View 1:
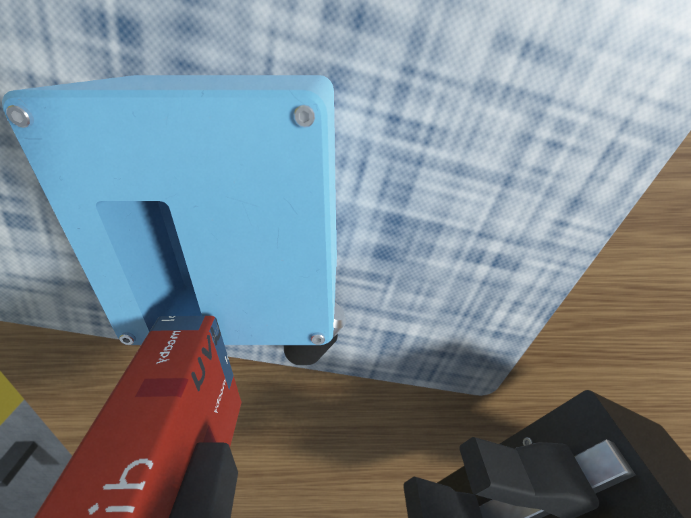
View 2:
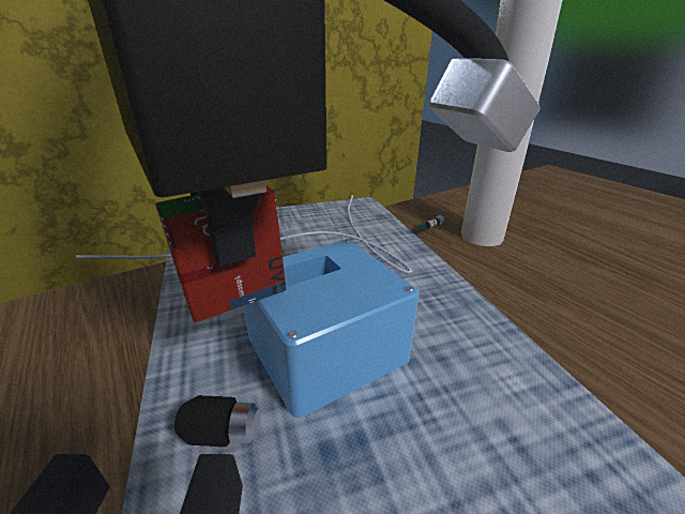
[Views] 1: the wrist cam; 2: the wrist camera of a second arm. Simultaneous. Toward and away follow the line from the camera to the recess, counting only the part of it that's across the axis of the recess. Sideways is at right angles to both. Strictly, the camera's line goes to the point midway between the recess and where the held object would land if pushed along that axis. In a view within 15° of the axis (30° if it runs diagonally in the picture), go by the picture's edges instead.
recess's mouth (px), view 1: (158, 277)
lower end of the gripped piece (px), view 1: (204, 365)
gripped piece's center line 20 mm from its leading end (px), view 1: (184, 414)
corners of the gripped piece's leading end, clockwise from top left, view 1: (156, 316), (215, 315), (242, 404), (195, 405)
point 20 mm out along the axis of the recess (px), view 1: (123, 320)
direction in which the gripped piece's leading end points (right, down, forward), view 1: [-0.02, -0.56, 0.83]
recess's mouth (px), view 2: (297, 272)
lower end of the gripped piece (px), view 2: (237, 295)
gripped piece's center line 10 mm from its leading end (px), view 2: (234, 281)
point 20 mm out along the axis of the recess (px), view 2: (296, 244)
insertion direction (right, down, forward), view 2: [-0.01, 0.86, 0.51]
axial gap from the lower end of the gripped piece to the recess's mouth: 1 mm
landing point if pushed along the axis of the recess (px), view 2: (238, 297)
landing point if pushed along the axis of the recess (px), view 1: (205, 362)
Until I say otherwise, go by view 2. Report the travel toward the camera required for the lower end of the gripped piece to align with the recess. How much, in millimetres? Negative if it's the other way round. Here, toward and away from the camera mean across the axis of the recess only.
-18
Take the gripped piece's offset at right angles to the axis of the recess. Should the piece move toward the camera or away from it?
away
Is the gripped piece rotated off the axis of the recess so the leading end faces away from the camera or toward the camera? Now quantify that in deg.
away, 2°
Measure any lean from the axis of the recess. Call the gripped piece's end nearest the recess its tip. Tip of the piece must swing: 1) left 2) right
1
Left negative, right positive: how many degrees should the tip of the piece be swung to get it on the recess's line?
-2°
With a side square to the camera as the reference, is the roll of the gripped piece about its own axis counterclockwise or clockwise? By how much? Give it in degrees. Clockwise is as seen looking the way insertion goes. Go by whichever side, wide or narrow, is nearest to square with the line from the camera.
counterclockwise, 11°
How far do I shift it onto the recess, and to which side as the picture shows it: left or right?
36 mm to the right
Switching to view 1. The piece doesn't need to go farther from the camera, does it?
No, it doesn't.
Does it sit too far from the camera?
Yes.
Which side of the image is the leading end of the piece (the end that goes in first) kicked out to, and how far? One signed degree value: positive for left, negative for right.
2°
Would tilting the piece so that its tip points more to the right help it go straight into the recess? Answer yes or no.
yes
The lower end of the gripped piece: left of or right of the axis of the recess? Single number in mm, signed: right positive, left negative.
28
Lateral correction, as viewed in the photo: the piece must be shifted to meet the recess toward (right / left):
Left
